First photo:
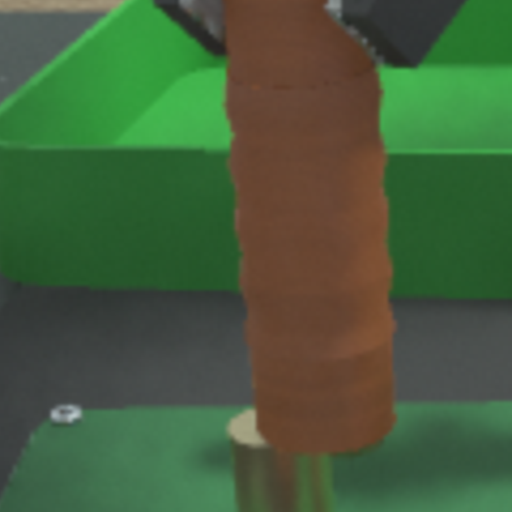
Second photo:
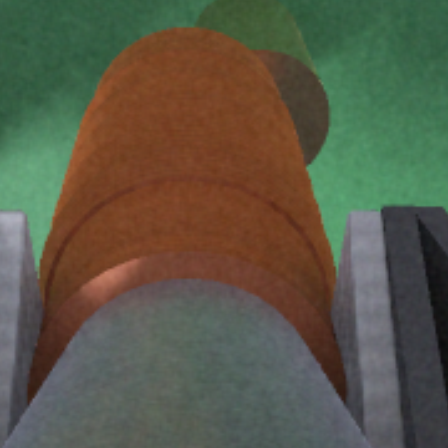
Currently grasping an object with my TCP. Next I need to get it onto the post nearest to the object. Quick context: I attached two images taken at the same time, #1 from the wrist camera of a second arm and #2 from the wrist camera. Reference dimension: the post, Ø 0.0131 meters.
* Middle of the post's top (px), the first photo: x=278, y=424
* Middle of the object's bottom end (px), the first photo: x=326, y=424
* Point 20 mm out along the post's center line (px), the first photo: x=266, y=279
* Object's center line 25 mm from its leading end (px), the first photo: x=313, y=238
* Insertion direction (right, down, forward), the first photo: [0.07, 0.84, 0.53]
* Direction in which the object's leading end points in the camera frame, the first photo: [0.07, 0.84, 0.53]
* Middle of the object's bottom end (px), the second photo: x=187, y=121
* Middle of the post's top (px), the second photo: x=260, y=118
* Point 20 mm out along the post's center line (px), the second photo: x=273, y=180
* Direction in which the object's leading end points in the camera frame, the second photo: [0.00, -0.33, 0.95]
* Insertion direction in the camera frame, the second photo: [0.00, -0.33, 0.95]
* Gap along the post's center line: 0.9 mm
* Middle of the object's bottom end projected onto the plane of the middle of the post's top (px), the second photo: x=187, y=119
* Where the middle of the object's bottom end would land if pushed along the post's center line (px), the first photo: x=326, y=431
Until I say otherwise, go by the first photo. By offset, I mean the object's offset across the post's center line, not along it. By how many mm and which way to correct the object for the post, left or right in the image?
6.2 mm left
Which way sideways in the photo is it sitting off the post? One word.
right
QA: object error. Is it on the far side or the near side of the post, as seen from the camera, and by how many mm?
Near side, 3.1 mm
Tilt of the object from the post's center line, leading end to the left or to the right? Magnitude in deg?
0°
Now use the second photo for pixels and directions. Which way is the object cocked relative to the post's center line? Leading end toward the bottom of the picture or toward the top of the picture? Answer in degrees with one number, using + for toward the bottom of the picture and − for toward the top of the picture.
0
